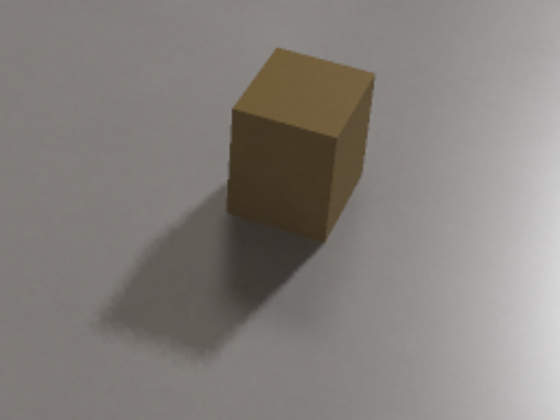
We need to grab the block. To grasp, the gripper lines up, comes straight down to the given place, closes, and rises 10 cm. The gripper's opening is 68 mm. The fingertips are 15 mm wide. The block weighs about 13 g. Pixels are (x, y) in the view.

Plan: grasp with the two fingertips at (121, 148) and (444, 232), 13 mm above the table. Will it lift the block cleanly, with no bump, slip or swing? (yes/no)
yes
